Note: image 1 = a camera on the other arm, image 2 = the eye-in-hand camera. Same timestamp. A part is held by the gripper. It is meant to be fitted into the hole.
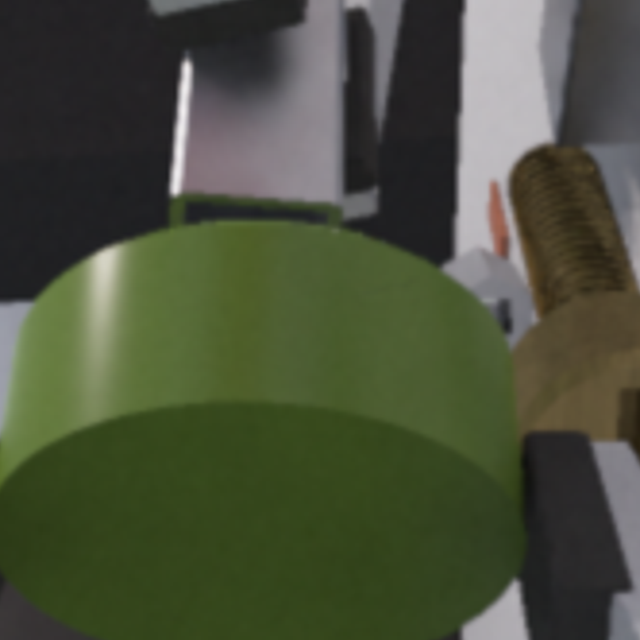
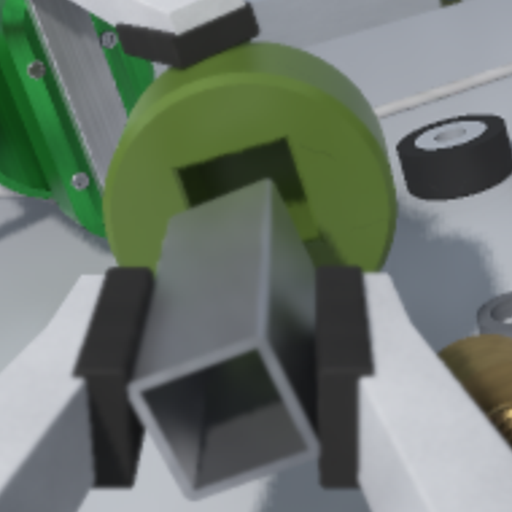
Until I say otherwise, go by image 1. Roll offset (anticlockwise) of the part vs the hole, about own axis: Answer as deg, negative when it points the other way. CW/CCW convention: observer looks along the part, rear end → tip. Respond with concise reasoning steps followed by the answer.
Across its tip, its midline runs from (168,245) to (335,257)
Matched to the hole, that would run from (169,251) to (335,251)
So it's rolled about 6° anticlockwise
=> 6

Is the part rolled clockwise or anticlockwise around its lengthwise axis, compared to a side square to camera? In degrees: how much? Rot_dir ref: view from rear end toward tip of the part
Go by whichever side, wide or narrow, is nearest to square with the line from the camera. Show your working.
Across its tip, its midline runs from (168,245) to (335,257)
Square to the camera, that would run from (168,247) to (335,256)
So it's rolled about 2° anticlockwise
=> anticlockwise, 2 degrees

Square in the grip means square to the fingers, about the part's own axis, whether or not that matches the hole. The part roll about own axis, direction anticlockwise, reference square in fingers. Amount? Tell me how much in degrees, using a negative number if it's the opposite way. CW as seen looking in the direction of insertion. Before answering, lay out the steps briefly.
Across its tip, its midline runs from (168,245) to (335,257)
Square in the fingers, that would run from (174,265) to (332,236)
So it's rolled about 23° anticlockwise
=> 23
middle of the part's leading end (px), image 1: (252,251)
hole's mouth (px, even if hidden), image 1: (248,373)
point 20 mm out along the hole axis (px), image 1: (255,236)
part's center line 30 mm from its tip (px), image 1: (261,73)
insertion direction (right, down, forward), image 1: [-0.01, 0.77, -0.64]
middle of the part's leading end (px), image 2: (241,246)
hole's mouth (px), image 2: (249,207)
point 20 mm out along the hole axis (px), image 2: (244,253)
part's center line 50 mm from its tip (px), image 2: (225,409)
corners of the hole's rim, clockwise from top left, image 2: (176,171), (286,140), (320,241), (212,270)
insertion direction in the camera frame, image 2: [0.02, -0.34, 0.94]
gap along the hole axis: 17.2 mm
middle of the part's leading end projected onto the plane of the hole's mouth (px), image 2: (245,206)
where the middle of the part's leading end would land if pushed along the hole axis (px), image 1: (246,370)
